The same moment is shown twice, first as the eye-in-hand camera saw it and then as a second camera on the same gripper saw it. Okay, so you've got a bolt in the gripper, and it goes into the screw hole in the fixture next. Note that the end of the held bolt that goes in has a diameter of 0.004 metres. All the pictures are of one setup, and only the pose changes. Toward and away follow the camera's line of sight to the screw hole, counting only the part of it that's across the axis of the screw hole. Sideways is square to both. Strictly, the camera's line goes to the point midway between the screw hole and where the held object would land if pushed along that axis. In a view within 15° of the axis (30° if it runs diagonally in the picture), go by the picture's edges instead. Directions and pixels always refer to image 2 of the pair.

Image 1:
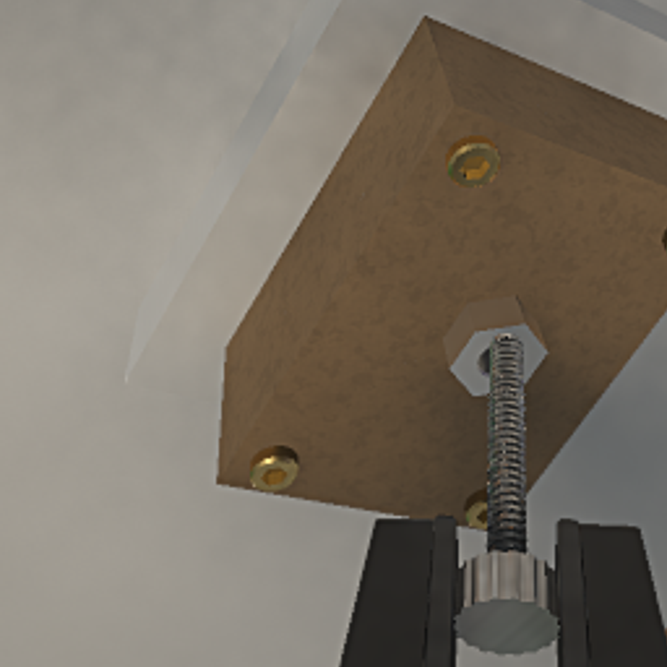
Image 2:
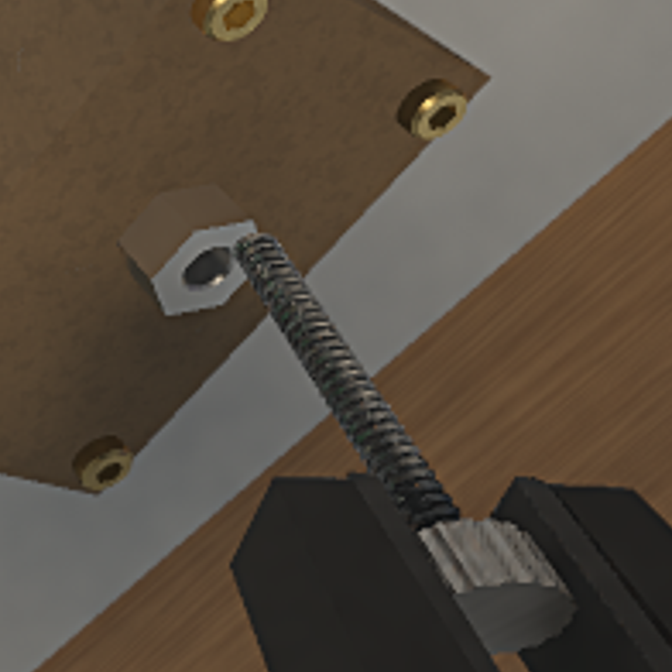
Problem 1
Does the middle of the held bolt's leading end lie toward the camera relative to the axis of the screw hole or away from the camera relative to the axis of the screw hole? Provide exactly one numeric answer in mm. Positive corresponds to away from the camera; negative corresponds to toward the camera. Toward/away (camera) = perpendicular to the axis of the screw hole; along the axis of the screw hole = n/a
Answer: -4.6

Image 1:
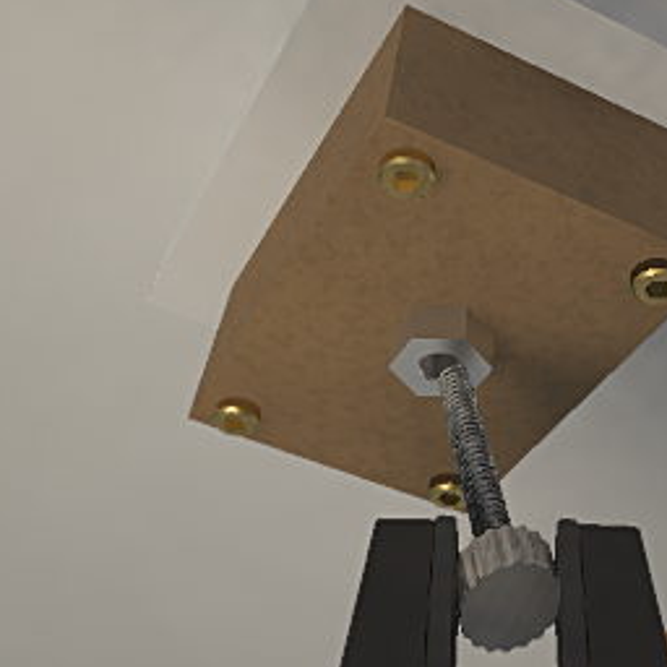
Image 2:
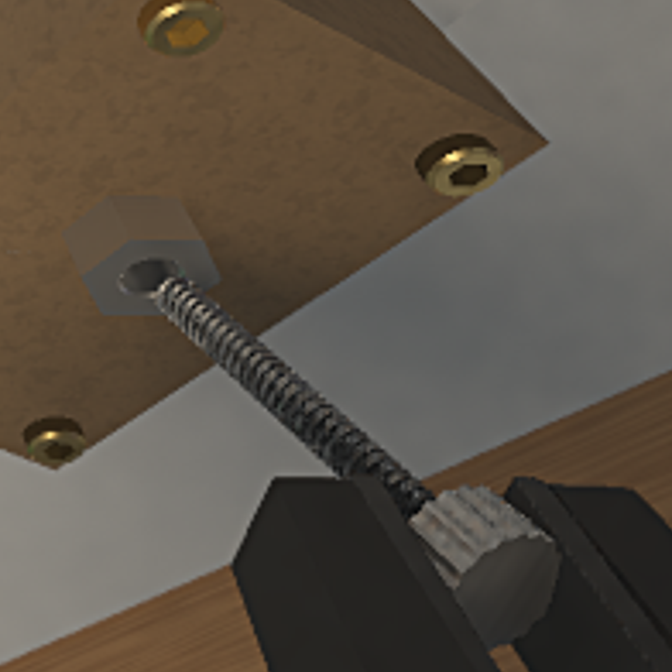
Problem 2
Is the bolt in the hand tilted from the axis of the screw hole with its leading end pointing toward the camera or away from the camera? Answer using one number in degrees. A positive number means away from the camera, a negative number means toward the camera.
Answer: 7
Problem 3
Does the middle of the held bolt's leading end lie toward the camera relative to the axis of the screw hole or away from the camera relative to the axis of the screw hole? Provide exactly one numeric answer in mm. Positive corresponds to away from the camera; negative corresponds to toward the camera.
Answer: 1.4

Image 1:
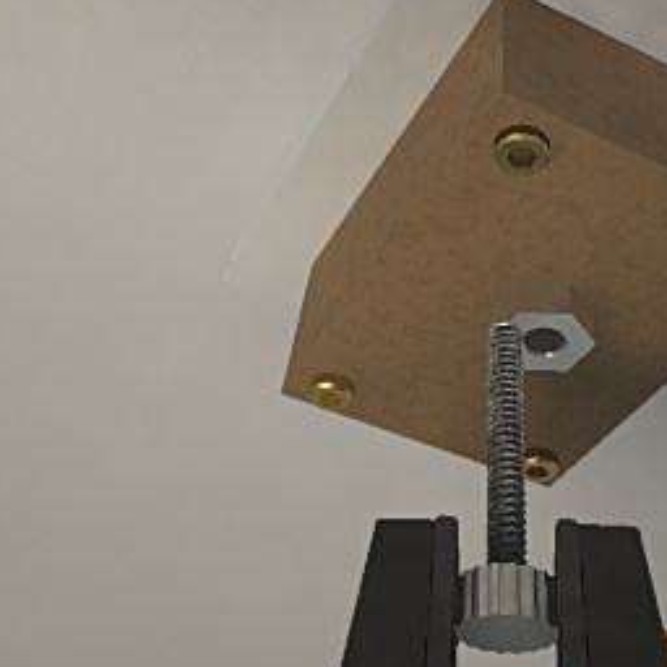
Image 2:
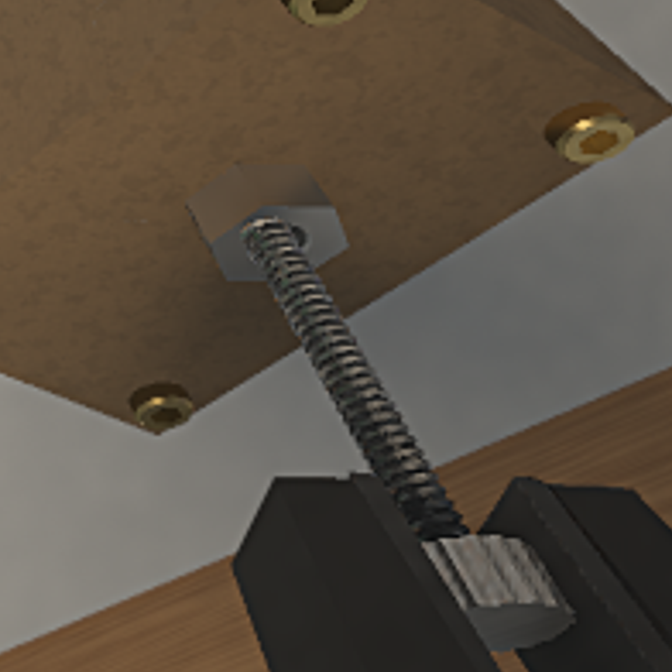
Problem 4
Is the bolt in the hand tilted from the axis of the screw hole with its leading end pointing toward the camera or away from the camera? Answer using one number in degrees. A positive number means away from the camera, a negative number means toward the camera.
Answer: -4
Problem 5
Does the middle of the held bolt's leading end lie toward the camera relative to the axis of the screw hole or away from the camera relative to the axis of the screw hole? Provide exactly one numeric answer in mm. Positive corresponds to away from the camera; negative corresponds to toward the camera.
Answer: -7.5

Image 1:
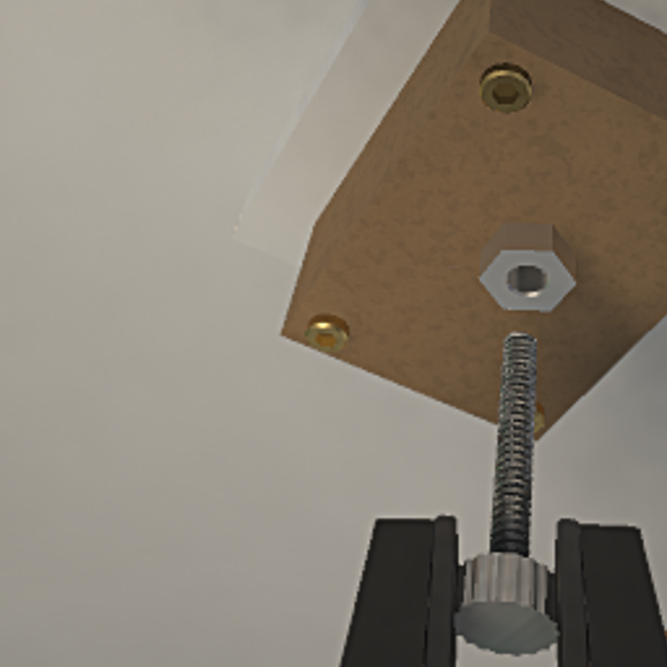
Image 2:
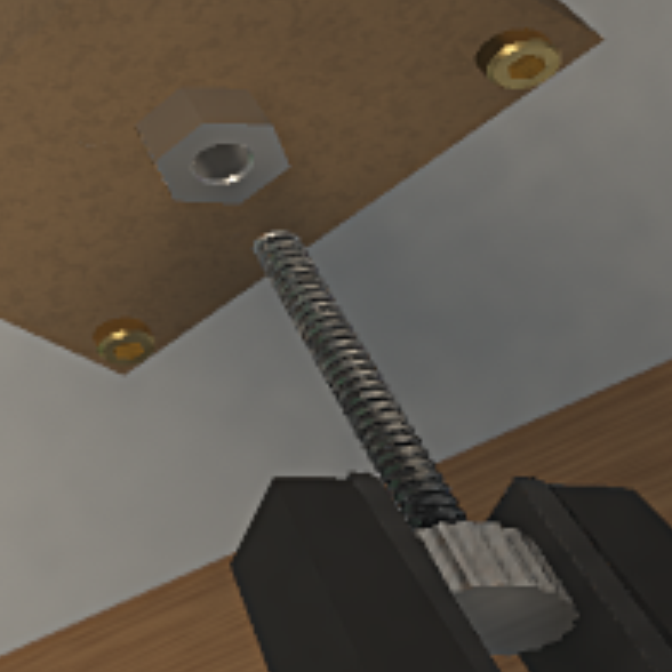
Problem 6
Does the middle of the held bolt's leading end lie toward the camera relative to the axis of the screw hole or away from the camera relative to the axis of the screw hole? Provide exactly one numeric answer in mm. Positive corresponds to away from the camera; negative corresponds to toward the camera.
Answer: -1.6

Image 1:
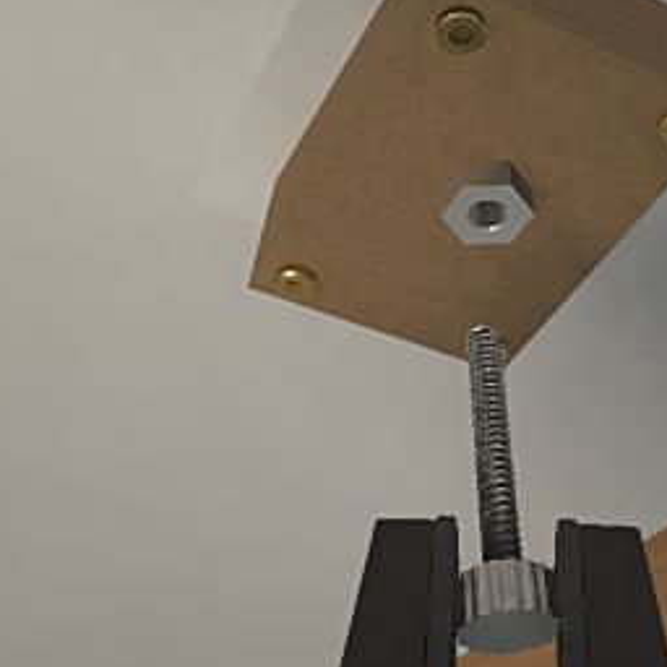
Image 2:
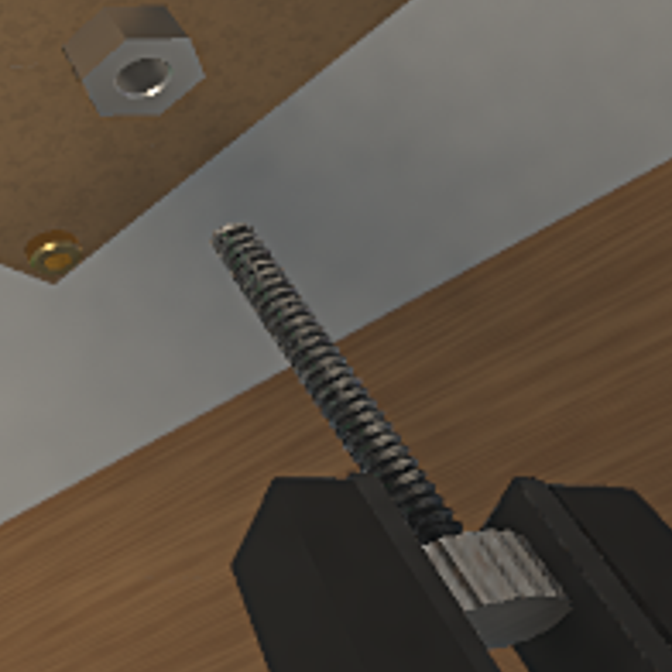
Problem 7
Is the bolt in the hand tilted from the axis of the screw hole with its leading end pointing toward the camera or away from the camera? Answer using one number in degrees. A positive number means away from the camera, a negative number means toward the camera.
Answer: -4

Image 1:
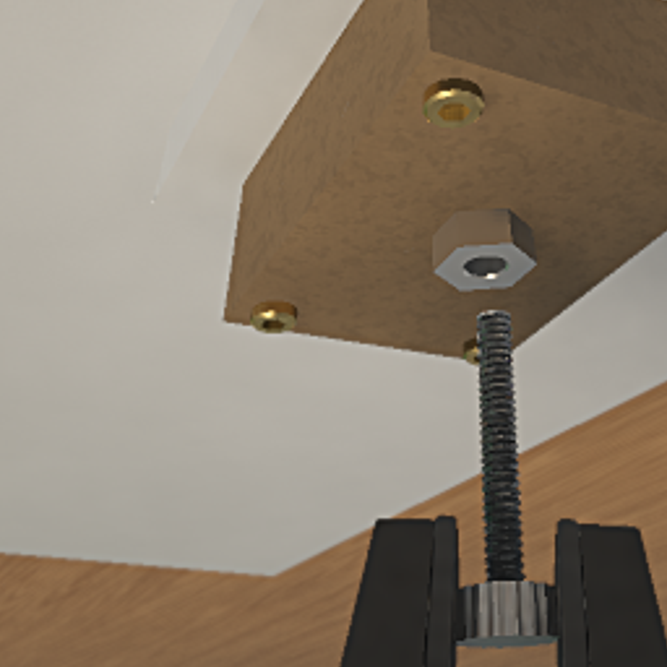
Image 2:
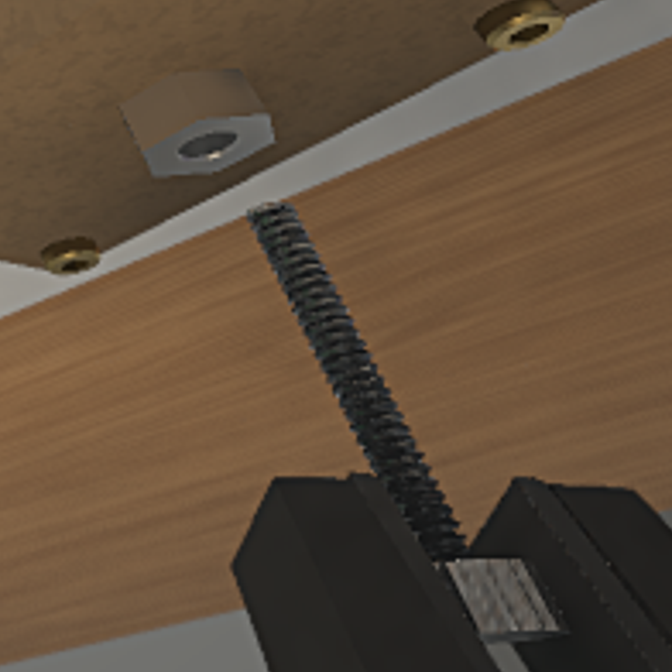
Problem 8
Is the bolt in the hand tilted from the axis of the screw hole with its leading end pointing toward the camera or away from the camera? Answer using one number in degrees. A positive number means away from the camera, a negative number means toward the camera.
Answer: -1
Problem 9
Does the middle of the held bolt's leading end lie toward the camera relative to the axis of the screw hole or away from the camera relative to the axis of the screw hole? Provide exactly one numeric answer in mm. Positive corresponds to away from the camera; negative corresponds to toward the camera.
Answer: -1.8
